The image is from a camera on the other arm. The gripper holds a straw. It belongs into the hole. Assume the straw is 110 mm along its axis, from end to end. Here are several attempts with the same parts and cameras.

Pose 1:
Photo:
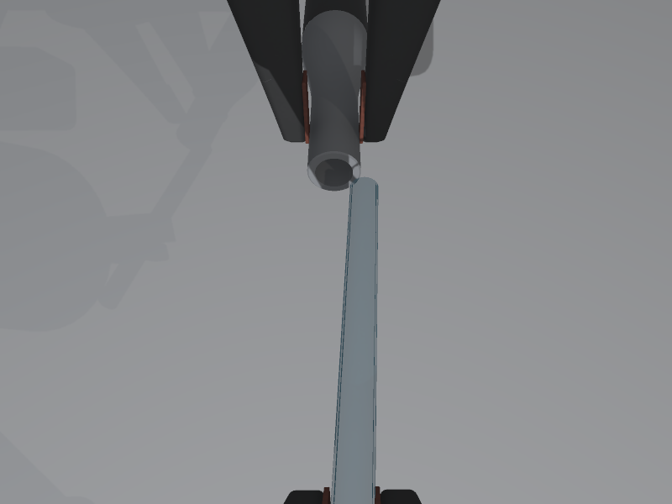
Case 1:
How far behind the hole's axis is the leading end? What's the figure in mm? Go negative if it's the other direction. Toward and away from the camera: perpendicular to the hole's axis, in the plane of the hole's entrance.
0

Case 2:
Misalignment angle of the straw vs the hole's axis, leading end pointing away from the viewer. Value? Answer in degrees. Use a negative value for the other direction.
0
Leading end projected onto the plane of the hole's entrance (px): (363, 171)
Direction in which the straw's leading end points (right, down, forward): [0.06, -0.81, 0.59]
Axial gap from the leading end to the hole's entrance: 6 mm

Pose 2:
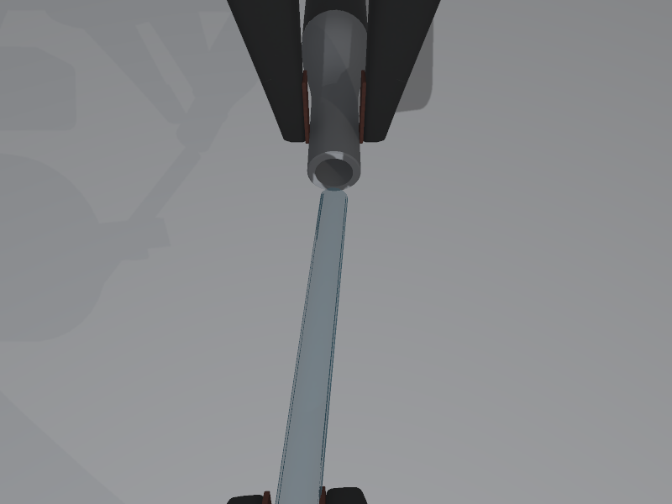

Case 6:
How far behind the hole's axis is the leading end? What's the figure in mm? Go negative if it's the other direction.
3

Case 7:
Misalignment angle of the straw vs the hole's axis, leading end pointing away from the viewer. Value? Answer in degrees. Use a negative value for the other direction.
3
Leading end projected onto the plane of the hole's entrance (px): (334, 182)
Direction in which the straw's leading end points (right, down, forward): [0.08, -0.77, 0.64]
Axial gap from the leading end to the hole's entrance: 6 mm

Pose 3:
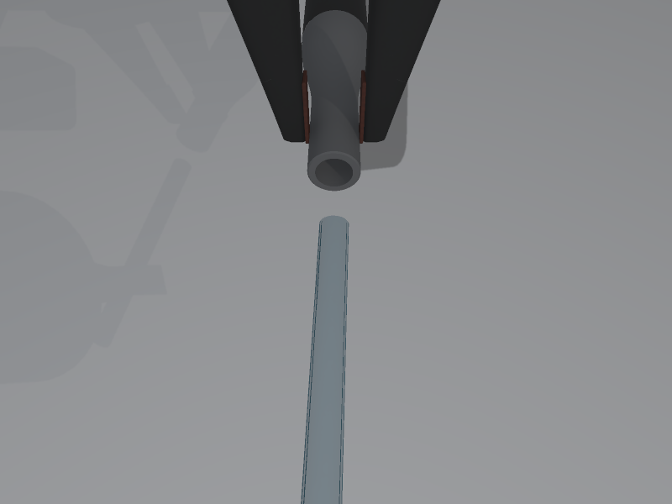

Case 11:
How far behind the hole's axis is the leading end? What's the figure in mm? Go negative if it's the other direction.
2

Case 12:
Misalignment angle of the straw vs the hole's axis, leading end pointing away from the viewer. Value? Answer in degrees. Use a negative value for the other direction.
-5
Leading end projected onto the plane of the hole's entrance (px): (334, 177)
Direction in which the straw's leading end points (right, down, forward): [0.03, -0.85, 0.52]
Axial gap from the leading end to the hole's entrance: 17 mm

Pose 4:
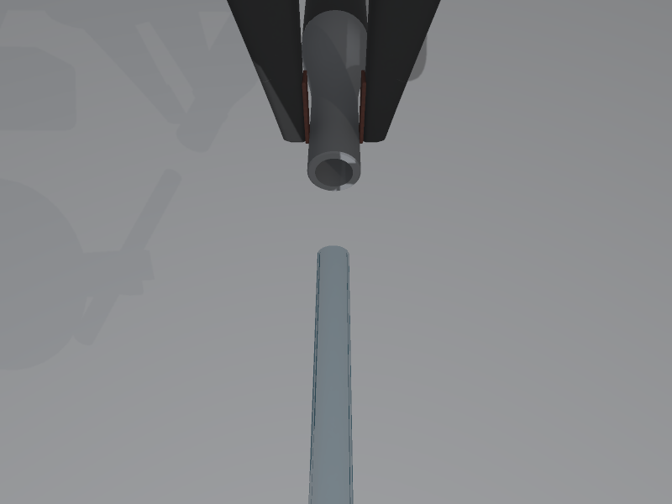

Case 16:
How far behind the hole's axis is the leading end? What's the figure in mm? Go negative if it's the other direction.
0

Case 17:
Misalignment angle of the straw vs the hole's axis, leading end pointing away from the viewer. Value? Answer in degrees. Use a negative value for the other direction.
0
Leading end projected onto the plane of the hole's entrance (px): (334, 173)
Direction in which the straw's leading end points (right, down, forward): [0.00, -0.80, 0.59]
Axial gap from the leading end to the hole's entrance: 28 mm

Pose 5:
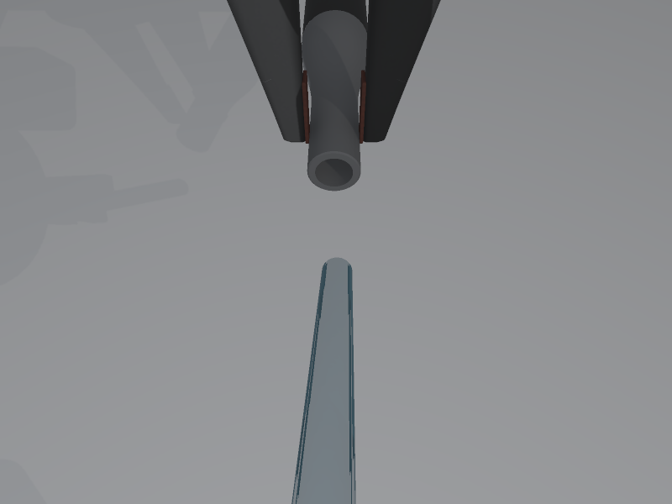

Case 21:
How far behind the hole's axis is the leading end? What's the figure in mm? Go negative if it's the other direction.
6

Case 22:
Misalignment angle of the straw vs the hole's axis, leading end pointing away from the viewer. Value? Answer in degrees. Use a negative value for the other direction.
30
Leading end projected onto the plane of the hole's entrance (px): (337, 187)
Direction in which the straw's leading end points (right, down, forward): [0.03, -0.39, 0.92]
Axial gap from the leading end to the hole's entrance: 29 mm

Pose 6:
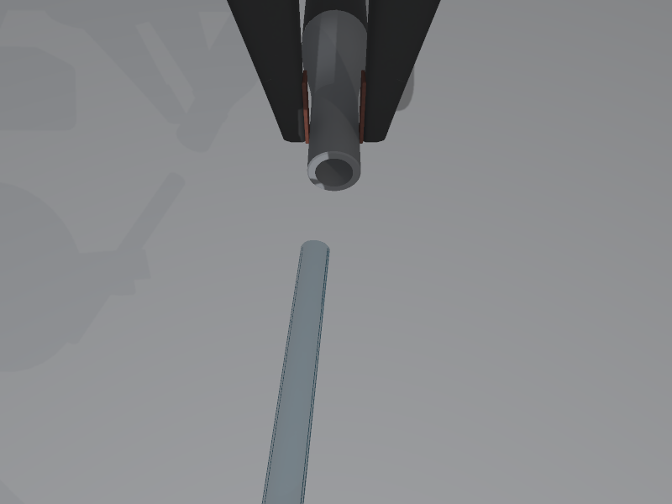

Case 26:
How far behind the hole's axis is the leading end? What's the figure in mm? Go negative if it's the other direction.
7

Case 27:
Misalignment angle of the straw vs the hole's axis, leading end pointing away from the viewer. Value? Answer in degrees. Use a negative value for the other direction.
1
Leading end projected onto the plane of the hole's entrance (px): (317, 191)
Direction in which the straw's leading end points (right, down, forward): [0.07, -0.79, 0.61]
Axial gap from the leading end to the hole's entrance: 21 mm
